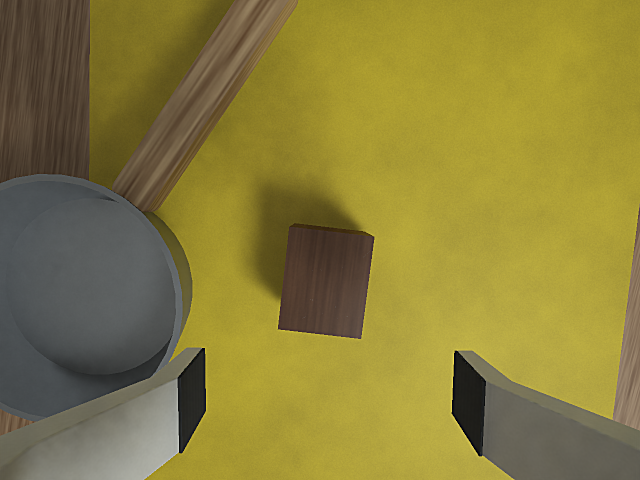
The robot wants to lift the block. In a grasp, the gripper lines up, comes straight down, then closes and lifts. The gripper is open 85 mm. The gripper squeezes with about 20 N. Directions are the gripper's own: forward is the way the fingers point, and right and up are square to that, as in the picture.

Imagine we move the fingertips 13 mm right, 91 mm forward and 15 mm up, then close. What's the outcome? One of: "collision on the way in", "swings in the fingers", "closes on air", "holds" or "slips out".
holds

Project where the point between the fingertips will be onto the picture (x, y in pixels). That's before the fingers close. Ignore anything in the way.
(348, 285)

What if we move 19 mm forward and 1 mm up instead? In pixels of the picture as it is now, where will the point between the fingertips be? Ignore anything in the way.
(327, 356)
